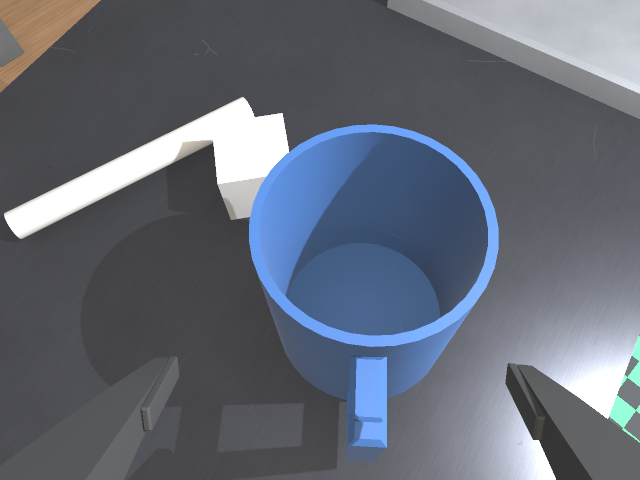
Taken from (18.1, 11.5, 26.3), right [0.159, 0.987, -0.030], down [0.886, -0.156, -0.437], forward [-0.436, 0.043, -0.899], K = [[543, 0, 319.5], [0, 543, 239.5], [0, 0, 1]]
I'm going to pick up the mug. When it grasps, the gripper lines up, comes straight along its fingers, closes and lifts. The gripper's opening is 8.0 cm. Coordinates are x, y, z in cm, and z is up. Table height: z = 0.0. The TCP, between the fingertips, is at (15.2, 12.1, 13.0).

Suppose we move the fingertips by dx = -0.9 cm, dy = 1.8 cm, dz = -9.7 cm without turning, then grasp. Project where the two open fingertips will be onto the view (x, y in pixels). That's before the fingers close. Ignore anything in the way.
(282, 389) and (476, 394)

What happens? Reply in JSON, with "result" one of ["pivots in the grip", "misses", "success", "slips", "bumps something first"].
{"result": "success"}

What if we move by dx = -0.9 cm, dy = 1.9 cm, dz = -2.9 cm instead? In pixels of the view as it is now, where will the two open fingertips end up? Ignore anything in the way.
(264, 348) and (530, 353)

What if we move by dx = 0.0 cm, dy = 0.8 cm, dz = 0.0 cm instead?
(209, 360) and (536, 367)
